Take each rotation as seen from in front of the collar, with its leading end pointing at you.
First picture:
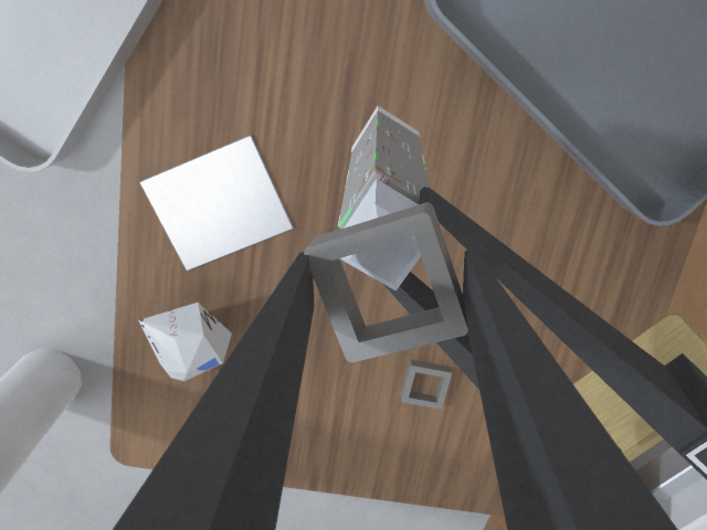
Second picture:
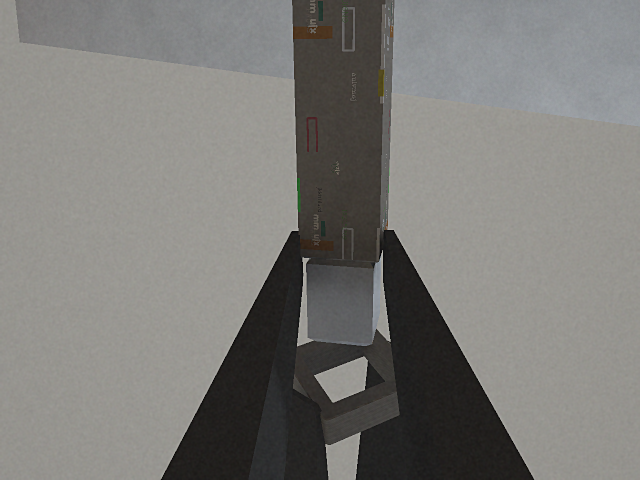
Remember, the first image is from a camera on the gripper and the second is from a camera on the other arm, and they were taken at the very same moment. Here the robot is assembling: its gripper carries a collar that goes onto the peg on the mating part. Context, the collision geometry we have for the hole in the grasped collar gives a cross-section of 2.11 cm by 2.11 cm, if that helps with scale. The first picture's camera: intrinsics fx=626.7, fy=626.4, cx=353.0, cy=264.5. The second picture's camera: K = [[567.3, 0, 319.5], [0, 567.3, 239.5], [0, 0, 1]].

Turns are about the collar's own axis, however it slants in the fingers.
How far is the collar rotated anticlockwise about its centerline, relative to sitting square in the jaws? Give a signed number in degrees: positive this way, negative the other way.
-19

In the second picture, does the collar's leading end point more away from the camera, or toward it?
Toward
